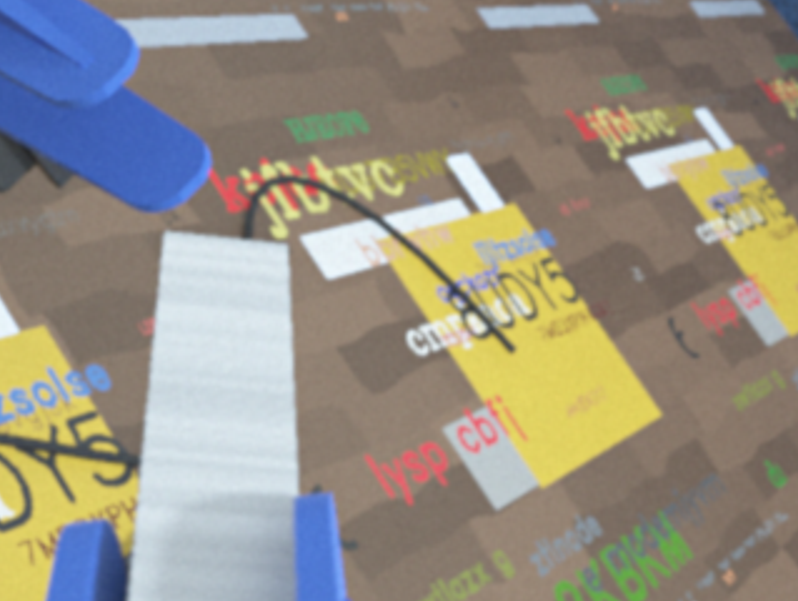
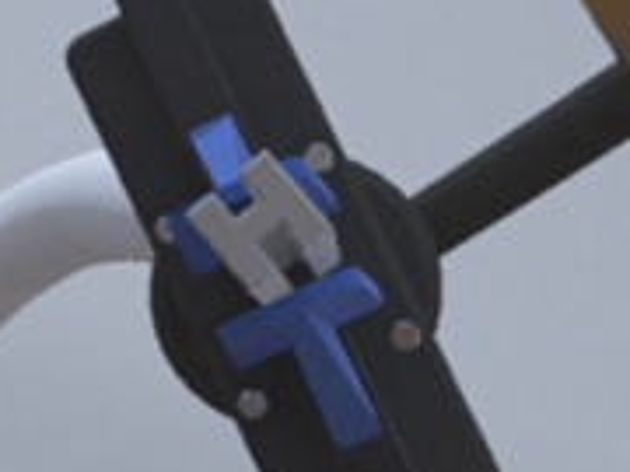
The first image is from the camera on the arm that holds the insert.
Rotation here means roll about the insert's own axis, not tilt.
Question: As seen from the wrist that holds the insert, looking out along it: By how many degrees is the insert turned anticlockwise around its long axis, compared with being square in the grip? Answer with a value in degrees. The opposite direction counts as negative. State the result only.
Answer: -14
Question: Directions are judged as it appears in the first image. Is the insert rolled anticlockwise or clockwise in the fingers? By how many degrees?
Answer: clockwise, 14 deg
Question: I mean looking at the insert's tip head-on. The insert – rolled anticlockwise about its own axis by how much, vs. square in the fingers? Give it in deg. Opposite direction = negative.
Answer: 14
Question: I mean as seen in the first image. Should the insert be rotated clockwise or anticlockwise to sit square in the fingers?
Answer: anticlockwise
